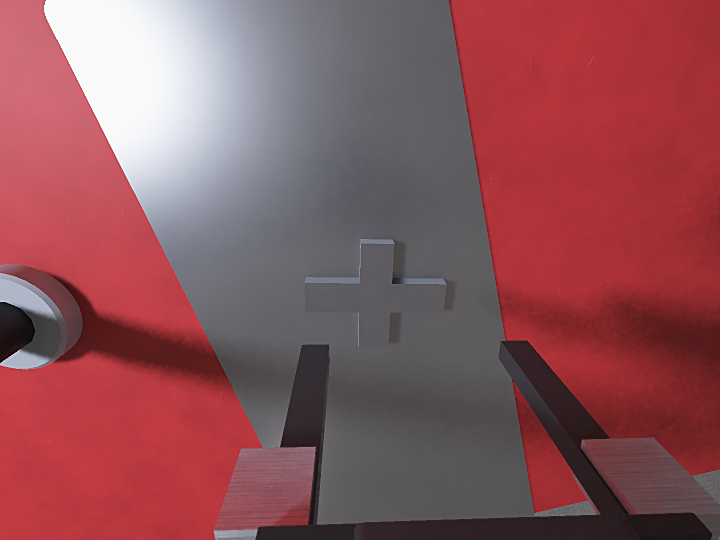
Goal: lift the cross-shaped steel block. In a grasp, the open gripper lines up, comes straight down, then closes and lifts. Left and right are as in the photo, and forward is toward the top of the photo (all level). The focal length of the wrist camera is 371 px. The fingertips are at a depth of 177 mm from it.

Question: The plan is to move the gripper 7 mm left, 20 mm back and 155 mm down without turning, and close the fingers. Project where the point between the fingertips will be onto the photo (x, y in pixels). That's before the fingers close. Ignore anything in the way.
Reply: [376, 271]

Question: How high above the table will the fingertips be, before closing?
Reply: -12 mm

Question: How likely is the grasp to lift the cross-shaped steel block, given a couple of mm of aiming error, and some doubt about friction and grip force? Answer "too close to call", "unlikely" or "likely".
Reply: unlikely

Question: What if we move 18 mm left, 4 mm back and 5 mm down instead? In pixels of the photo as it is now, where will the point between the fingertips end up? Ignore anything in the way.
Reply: [377, 351]

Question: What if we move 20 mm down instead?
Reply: [408, 328]

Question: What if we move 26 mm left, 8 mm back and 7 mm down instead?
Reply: [360, 357]

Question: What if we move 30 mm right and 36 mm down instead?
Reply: [456, 313]
